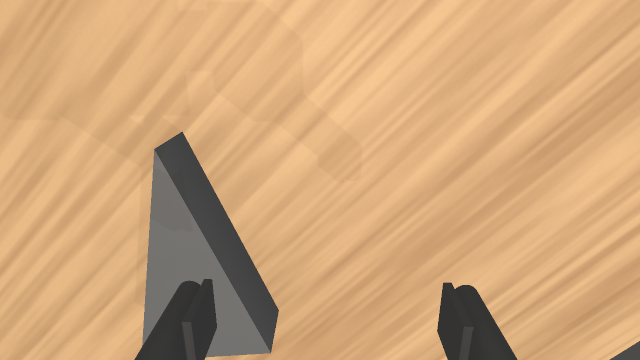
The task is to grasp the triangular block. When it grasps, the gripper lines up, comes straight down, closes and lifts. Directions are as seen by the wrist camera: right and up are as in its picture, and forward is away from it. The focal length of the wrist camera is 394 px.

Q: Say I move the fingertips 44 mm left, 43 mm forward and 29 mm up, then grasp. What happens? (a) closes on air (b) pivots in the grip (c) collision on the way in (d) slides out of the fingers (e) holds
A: e

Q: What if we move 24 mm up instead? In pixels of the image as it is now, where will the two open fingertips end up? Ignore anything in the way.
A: (215, 215) and (439, 218)
